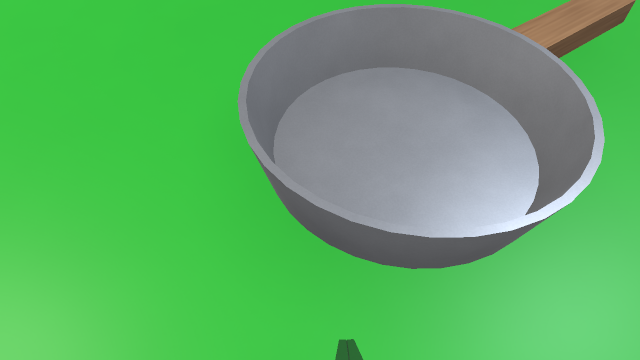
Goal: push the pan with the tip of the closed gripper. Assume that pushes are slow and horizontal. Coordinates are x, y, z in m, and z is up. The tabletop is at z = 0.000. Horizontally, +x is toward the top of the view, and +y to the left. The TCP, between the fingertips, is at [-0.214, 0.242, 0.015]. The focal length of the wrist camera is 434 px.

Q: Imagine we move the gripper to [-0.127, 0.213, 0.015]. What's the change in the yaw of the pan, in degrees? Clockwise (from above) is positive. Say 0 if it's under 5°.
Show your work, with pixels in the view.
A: The push goes from [345, 358] to [404, 157].
In the view, it goes mostly up.
The center of mass is at [416, 125]. Projected to the push's height, it's at [417, 120].
The push's line passes through the center of mass.
Pushing up, through the center of mass, slides it with almost no turn.
Answer: 0
